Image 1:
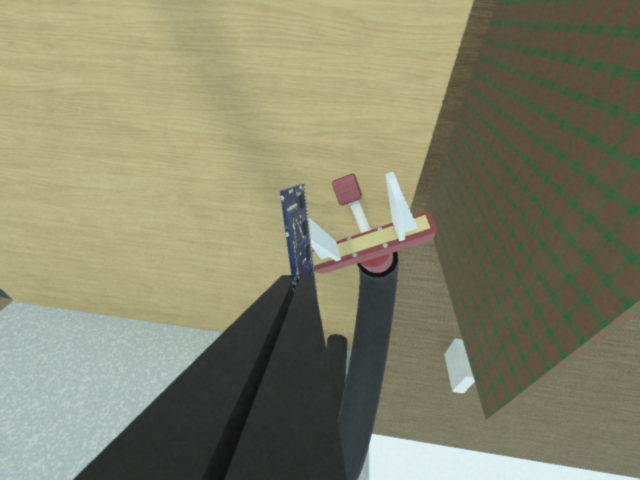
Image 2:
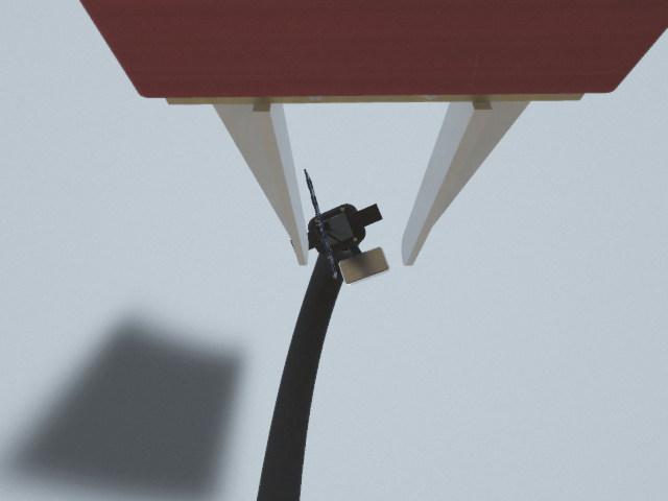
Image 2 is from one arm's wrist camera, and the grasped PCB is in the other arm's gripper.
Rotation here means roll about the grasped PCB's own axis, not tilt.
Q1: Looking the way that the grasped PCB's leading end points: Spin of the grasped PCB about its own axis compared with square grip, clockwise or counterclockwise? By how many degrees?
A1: 7° counterclockwise
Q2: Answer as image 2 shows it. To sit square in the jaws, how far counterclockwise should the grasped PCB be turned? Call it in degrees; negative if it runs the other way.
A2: 7
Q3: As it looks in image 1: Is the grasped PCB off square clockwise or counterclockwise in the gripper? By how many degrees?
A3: 7° counterclockwise
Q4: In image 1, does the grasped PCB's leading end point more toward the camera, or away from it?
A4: away
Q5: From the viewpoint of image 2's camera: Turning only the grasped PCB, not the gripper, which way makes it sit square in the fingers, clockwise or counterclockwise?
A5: counterclockwise
